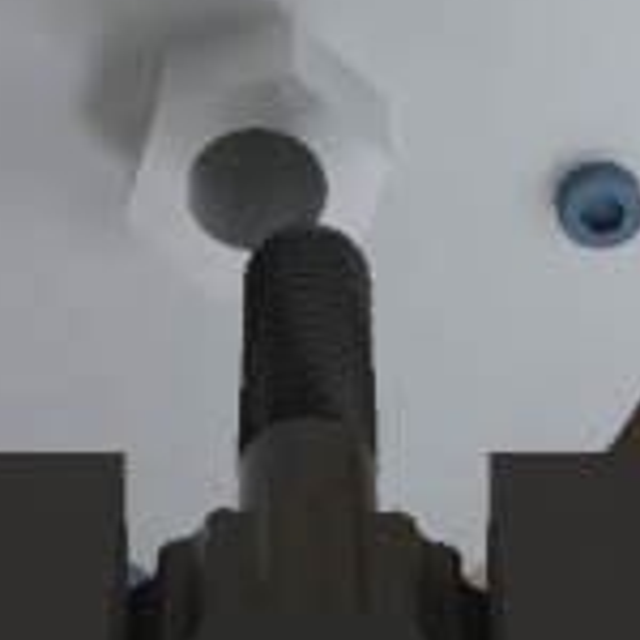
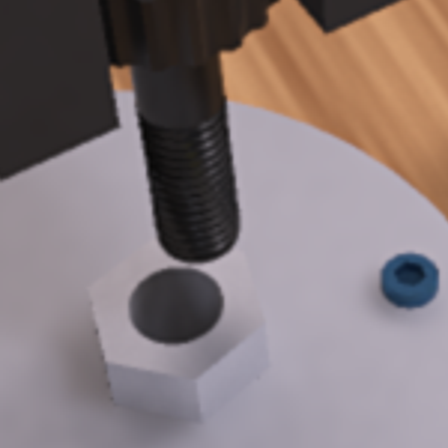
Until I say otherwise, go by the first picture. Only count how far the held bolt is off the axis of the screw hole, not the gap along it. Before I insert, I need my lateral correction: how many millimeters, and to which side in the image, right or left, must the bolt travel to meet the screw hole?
3.3 mm, left
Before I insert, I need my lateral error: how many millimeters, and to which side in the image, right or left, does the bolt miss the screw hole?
3.3 mm, right
